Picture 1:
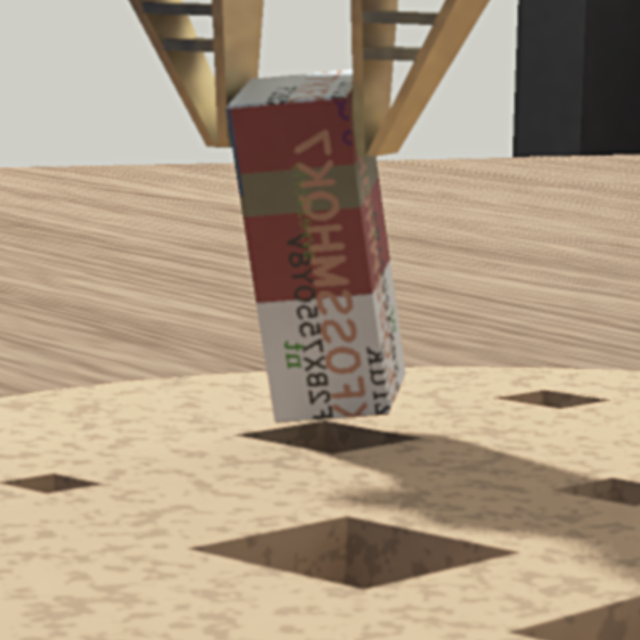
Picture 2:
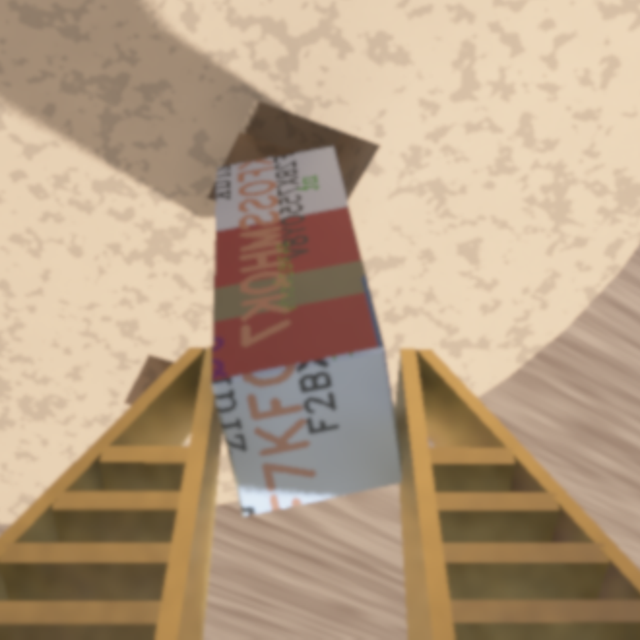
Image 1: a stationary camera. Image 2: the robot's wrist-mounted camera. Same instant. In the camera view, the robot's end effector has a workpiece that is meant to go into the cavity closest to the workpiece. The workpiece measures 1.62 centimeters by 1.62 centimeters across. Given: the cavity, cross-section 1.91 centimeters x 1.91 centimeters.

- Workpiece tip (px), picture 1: [341, 399]
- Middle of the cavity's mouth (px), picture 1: [328, 436]
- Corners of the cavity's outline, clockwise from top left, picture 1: [232, 435], [325, 420], [424, 438], [333, 454]
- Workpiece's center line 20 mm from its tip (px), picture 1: [322, 265]
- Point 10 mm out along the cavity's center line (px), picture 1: [330, 366]
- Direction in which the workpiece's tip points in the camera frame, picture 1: [0.11, 0.94, 0.32]
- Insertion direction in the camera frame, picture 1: [-0.04, 0.99, 0.15]
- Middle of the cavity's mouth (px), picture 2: [292, 172]
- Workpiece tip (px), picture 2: [284, 207]
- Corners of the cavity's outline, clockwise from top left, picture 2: [255, 99], [381, 145], [325, 238], [206, 198]
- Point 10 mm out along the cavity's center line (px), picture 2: [290, 218]
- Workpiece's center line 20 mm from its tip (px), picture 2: [294, 286]
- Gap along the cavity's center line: 5.0 mm
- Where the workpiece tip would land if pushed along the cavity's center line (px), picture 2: [286, 185]
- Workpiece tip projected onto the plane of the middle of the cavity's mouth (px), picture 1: [340, 434]
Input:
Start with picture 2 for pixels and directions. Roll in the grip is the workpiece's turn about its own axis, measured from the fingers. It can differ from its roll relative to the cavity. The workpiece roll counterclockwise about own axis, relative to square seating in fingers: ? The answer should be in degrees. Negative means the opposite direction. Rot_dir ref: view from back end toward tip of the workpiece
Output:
10
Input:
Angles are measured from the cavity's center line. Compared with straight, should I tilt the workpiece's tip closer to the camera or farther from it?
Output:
Closer to the camera.
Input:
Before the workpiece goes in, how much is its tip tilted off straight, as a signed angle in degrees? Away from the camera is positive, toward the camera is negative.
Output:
+13°
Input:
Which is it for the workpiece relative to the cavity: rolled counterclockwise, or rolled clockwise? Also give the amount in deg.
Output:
32° counterclockwise
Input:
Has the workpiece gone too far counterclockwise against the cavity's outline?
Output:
Yes
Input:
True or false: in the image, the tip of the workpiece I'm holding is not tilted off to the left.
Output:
False
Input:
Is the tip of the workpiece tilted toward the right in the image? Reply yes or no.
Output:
no
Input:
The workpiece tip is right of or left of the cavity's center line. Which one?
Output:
Left
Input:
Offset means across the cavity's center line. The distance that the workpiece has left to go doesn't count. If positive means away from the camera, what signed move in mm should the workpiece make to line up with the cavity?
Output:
-2.4 mm
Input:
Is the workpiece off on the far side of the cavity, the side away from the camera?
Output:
Yes
